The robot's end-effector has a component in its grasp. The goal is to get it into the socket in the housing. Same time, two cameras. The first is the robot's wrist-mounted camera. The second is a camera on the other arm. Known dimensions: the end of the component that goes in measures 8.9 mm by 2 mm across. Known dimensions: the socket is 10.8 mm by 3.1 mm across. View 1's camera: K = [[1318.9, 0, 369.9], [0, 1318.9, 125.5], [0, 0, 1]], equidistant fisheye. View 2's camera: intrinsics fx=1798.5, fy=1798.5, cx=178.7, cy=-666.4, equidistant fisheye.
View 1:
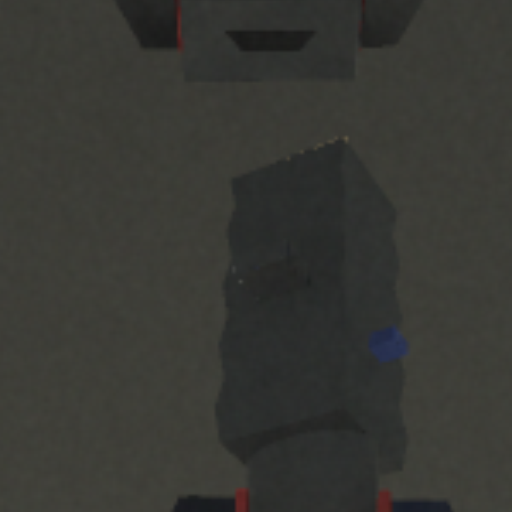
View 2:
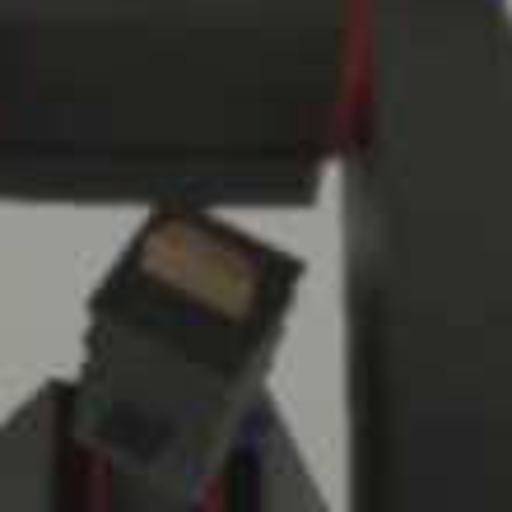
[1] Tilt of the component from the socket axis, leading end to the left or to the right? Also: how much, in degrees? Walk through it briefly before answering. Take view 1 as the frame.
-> Leading end at (315, 154)
30 mm back along its center line: (313, 385)
If it were straight, that would be at (331, 385)
The difference has a component of 18.1 px to the left
At about 10.94 px/mm, that's 18.1 / 10.94 = 1.7 mm
Its back end leans asin(1.7 / 30) = 3° that way, so its leading end points to the right
Final answer: 3° right

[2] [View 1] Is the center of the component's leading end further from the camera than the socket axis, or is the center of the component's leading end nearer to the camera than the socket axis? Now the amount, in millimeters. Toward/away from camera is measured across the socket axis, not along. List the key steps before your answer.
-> View 1: leading end at (315, 154), socket at (270, 41)
View 2: leading end at (206, 250), socket at (152, 124)
Let g be the gap along the axis, d the offset away from view 1's camera, and s the offset to the right in view 1
s ≈ 4.4 mm
In view 1 it looks 12.2 mm out along the axis: 0.64 g + 0.77 d - 0.02 s = 12.2
In view 2 it looks 9.5 mm out along the axis: 0.51 g - 0.86 d + 0.03 s = 9.5
Solving: g = 18.9 mm, d = 0.3 mm
Final answer: 0.3 mm further

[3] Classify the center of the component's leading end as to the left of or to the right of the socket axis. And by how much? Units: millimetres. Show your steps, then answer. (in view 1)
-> Leading end at (315, 154), socket at (270, 41)
Gap along the axis ≈ 18.9 mm
Pushed straight in, it lands at (308, 40)
Its miss has a component of 37.2 px to the right
Scale that way ≈ 8.53 px/mm
Offset = 37.2 / 8.53 = 4.4 mm
Final answer: 4.4 mm right

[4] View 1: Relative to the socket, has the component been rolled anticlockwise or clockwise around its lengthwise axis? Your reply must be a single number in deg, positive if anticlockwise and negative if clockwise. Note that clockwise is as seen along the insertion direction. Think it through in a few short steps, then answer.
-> Across its leading end, its midline runs from (280, 167) to (351, 141)
Matched to the socket, that would run from (275, 153) to (355, 155)
So it's rolled about 29° anticlockwise
Final answer: 29
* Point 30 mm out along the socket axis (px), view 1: (277, 232)
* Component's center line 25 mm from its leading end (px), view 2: (177, 374)
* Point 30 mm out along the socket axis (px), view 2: (145, 308)
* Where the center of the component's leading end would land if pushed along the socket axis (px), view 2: (219, 126)
